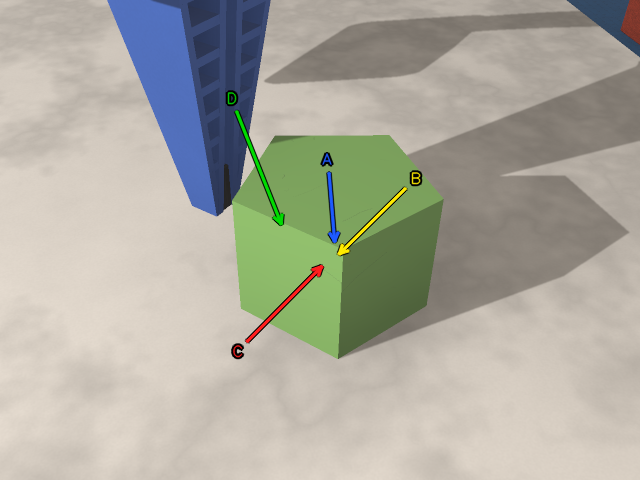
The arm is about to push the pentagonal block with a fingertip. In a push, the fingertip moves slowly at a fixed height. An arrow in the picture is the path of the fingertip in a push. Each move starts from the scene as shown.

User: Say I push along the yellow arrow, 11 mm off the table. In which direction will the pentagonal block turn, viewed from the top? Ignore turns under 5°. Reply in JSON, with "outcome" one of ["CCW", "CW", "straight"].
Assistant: {"outcome": "straight"}

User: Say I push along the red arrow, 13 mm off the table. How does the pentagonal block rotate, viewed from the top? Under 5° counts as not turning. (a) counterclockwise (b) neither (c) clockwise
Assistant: b
